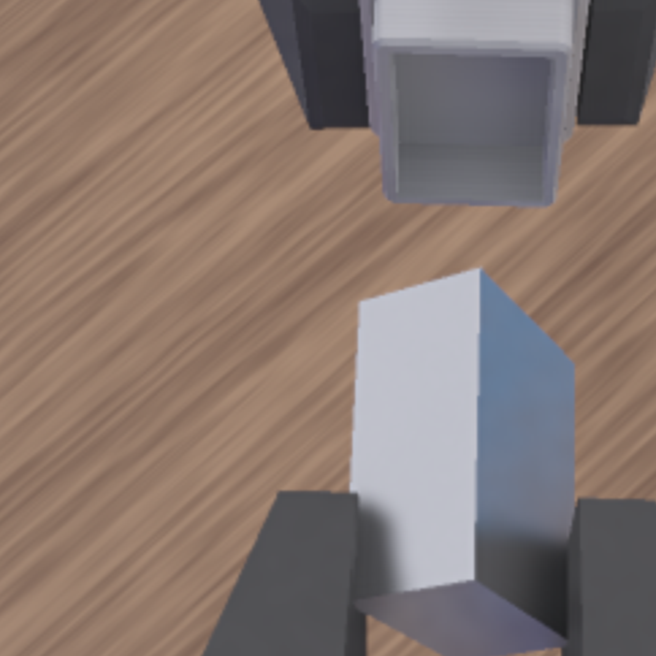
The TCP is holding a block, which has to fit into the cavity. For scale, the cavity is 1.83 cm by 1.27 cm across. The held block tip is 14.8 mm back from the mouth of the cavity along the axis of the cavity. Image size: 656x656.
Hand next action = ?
Twist the block 30° clockwise, as seen from its back end. Shift the block 6.3 mm towards the camera. Then push it straight in.
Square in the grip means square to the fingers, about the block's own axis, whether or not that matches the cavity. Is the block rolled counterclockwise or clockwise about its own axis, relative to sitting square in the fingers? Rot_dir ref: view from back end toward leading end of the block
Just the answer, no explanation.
counterclockwise
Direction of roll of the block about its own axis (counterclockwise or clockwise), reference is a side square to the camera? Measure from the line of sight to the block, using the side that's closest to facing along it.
counterclockwise
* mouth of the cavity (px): [471, 132]
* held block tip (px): [470, 333]
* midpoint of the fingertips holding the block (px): [467, 526]
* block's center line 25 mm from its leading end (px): [464, 623]
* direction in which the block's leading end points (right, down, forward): [0.02, -0.94, 0.33]
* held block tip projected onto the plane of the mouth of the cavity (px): [474, 180]
